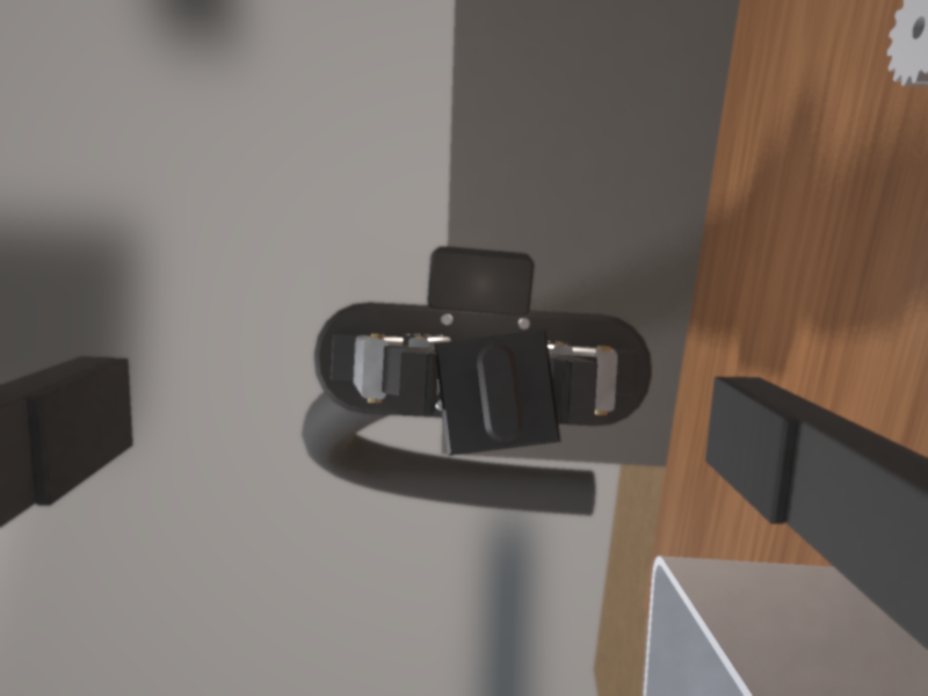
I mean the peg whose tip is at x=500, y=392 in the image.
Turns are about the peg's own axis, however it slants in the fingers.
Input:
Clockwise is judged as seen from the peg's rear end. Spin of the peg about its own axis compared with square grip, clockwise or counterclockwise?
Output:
Clockwise
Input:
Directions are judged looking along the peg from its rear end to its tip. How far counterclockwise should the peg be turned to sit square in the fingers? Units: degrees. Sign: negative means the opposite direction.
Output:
10.2
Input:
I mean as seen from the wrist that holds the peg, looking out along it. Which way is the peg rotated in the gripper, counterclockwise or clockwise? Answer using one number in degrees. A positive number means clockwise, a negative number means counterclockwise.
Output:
10.2
